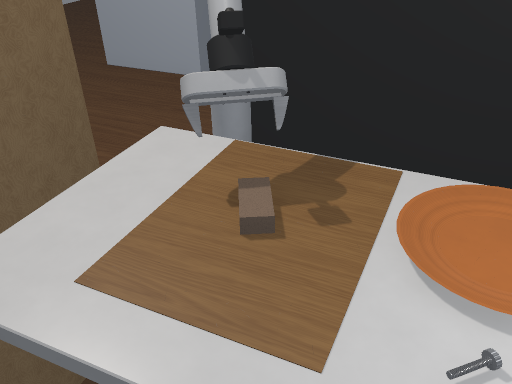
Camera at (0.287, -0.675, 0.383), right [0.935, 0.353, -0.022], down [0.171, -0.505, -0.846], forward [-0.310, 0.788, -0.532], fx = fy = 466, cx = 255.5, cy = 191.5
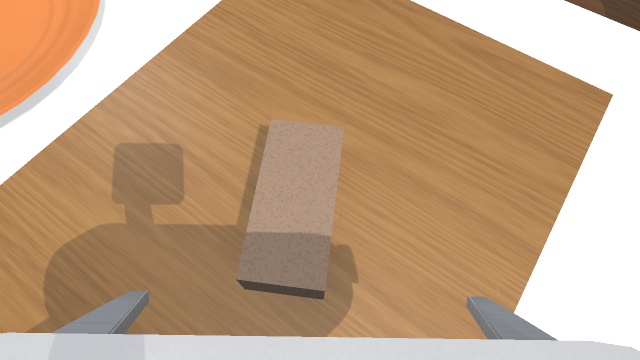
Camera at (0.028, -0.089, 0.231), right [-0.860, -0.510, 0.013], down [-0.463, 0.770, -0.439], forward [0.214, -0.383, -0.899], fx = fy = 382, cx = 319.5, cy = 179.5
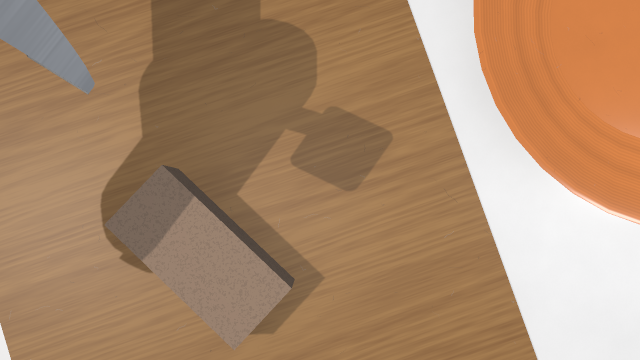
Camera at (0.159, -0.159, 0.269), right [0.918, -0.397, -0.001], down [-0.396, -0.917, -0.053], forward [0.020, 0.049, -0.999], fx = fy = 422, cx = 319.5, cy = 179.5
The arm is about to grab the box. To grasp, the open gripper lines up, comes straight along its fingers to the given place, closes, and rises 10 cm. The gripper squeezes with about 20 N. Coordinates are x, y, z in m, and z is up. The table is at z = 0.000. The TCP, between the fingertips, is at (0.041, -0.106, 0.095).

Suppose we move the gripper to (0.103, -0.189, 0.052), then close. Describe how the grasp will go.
The fingers miss it, and close on air.

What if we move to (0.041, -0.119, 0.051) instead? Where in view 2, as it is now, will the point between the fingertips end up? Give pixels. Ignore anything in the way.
(324, 288)

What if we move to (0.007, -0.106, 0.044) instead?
(375, 357)
